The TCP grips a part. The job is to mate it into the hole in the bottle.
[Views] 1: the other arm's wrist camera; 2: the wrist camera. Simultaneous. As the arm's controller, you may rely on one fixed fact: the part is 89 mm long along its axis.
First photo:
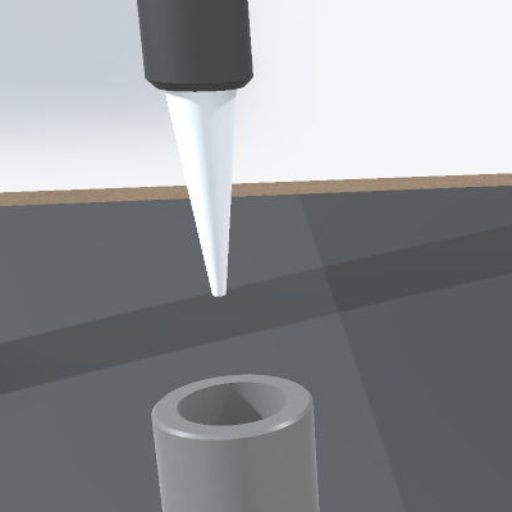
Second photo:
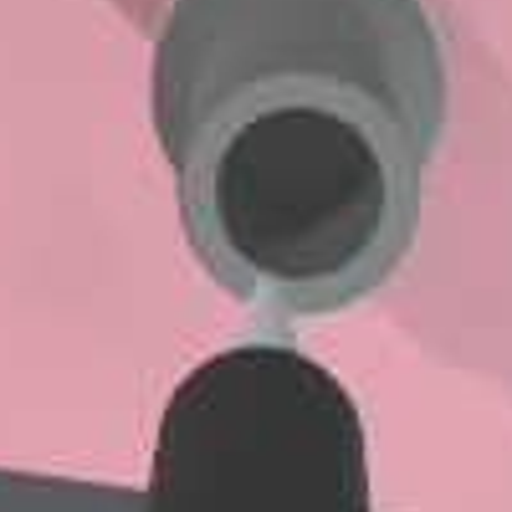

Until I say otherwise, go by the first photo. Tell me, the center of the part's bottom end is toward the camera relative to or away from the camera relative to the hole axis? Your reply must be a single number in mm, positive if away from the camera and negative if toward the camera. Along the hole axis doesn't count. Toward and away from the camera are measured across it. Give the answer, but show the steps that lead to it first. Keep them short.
The first photo: tip at (219, 294), hole at (233, 402)
The second photo: tip at (267, 287), hole at (299, 192)
Let g be the gap along the axis, d the offset away from the first photo's camera, and s the offset to the right in the first photo
s ≈ -0.5 mm
In the first photo it looks 13.0 mm out along the axis: 0.92 g + 0.39 d = 13.0
In the second photo it looks -2.3 mm across the axis (right is positive): -0.75 d - 0.66 s = -2.3
Solving: g = 12.6 mm, d = 3.5 mm
Final answer: 3.5

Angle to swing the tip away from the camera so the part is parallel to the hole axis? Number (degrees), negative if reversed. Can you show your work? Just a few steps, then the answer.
If it were straight, the part would be seen about 73° from end-on
It's seen about 73° from end-on
Its tail end leans 73 - 73 = 0°
Final answer: 0

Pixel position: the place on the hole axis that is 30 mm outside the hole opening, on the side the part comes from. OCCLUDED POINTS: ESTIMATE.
(211, 153)

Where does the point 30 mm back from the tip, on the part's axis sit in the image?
(196, 31)

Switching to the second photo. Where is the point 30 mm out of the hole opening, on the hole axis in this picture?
(301, 344)

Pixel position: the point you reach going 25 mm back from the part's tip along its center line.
(260, 450)

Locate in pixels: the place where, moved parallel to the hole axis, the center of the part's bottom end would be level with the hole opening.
(269, 229)

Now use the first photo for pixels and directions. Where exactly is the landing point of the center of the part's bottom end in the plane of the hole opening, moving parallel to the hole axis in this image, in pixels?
(227, 392)

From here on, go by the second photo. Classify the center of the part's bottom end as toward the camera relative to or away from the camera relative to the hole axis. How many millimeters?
away, 2.8 mm

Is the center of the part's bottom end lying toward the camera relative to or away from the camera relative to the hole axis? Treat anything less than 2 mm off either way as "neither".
away

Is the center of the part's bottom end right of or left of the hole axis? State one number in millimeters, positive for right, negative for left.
-2.2

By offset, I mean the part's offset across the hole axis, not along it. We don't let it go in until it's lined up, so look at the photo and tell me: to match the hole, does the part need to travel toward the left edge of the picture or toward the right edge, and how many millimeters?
Toward the right edge, 2.2 mm
